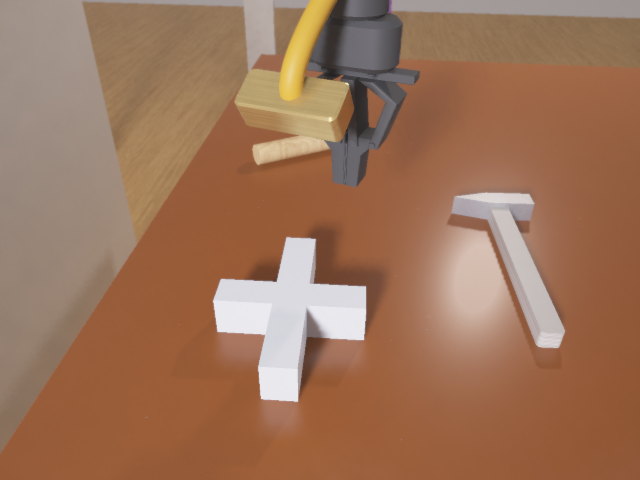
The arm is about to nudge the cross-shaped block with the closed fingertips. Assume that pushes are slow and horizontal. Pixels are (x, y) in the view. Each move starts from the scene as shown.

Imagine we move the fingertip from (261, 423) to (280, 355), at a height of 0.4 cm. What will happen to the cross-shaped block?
It slides along with almost no turn.

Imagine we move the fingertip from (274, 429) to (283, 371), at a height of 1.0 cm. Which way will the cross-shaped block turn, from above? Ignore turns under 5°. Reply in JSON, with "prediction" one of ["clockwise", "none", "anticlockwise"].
{"prediction": "none"}

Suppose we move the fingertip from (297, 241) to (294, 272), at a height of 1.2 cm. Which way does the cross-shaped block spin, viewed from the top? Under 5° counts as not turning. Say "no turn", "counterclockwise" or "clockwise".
no turn

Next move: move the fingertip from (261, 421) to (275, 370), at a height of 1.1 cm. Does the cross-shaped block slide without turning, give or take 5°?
Yes.
